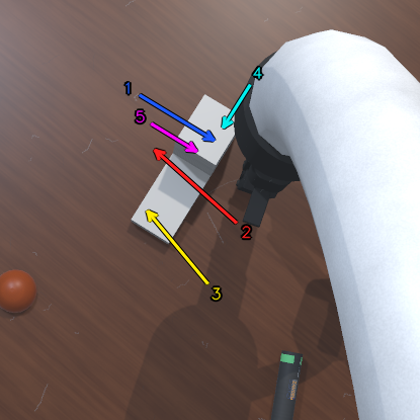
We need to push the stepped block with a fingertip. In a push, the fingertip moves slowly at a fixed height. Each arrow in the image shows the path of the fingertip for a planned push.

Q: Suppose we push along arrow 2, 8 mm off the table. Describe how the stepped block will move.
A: It slides, and turns clockwise by about 50° (seen from above).
